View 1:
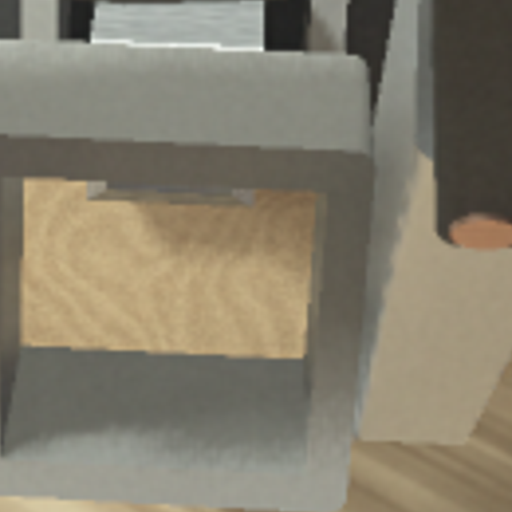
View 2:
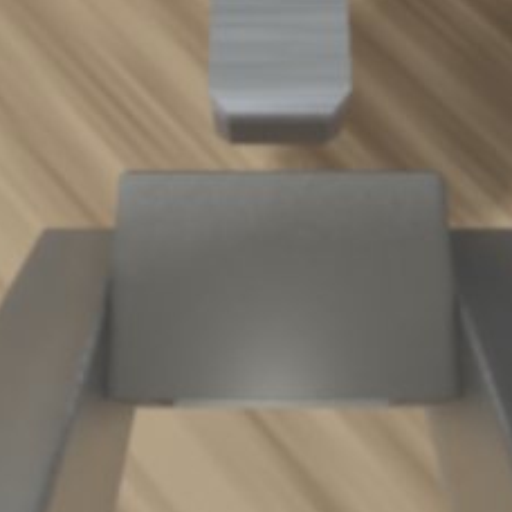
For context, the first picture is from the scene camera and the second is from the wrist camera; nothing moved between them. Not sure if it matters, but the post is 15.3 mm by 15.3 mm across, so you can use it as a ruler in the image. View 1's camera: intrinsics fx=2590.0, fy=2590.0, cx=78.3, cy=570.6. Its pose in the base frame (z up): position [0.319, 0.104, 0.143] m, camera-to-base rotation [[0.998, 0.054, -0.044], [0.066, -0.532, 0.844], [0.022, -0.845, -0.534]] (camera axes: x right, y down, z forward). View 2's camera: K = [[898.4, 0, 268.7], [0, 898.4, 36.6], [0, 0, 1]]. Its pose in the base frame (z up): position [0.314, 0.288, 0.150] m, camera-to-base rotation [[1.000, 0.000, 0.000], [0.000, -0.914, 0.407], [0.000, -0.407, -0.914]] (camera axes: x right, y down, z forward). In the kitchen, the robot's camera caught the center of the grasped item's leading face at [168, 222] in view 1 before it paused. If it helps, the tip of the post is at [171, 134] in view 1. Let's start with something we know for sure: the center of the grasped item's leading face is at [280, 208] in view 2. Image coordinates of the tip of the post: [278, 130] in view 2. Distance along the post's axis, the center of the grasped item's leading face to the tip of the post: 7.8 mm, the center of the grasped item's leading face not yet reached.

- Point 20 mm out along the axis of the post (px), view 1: [163, 228]
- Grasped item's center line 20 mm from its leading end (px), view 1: [158, 325]
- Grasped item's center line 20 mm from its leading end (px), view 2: [280, 395]
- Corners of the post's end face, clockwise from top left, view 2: [227, 113], [331, 113], [325, 144], [231, 144]
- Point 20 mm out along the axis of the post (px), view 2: [279, 313]
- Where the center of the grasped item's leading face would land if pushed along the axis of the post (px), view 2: [279, 143]
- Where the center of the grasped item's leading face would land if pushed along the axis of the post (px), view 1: [171, 186]
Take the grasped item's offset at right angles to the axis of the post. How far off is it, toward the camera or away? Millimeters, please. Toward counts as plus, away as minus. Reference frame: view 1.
-5 mm
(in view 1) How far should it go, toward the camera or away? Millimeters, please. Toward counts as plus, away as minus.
+5 mm
